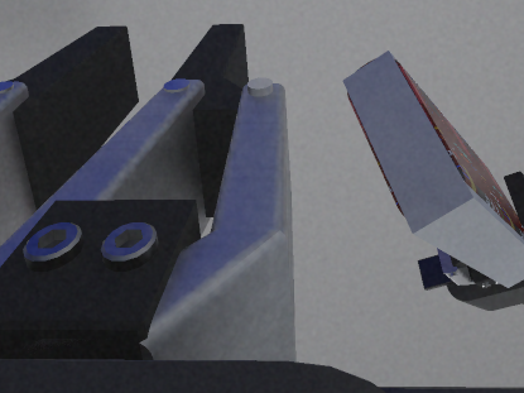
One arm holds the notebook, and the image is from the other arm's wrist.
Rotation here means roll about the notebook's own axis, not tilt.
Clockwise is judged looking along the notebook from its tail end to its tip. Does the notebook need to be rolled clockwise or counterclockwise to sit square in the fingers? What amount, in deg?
Counterclockwise, 13°
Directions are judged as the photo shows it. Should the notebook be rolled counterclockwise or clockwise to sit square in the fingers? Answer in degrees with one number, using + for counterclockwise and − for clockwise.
-13
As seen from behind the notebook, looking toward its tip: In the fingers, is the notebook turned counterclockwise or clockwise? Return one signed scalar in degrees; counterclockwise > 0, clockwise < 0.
-13
